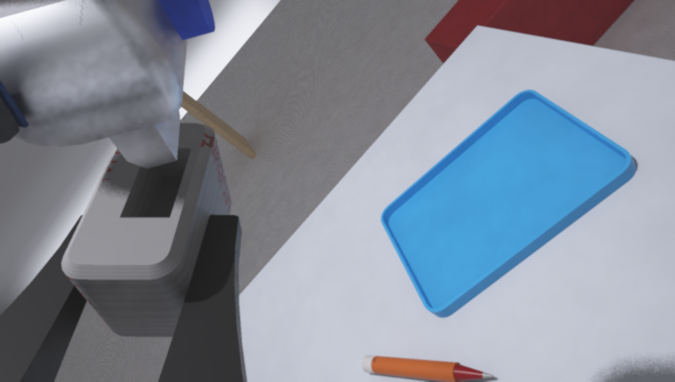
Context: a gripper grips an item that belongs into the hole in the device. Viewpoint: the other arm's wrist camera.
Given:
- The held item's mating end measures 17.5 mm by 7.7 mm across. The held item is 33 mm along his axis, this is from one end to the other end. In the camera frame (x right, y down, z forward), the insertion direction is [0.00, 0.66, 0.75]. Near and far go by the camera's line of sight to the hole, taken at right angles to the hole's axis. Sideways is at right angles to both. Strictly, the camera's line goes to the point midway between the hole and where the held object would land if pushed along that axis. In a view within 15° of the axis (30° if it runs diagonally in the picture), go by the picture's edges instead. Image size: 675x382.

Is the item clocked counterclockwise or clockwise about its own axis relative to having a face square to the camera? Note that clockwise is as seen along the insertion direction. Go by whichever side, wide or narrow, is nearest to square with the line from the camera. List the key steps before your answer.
Across its tip, its midline runs from (150,145) to (178,137)
Square to the camera, that would run from (151,149) to (177,134)
So it's rolled about 24° clockwise
=> clockwise

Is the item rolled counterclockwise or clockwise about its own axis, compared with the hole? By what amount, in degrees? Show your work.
Across its tip, its midline runs from (150,145) to (178,137)
Matched to the hole, that would run from (150,143) to (178,139)
So it's rolled about 11° counterclockwise
=> counterclockwise, 11 deg

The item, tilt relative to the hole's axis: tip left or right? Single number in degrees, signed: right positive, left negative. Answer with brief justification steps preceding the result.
Tip at (164,141)
20 mm back along its center line: (106,51)
If it were straight, that would be at (129,48)
The difference has a component of 23.1 px left
At about 6.64 px/mm, that's 23.1 / 6.64 = 3.5 mm
Its back end leans asin(3.5 / 20) = 10° that way, so its tip points right
=> 10
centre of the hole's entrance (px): (158,180)
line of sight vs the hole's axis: 47 deg
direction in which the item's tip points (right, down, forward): [0.19, 0.64, 0.74]
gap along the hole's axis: 9.3 mm
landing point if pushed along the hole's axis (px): (176,174)
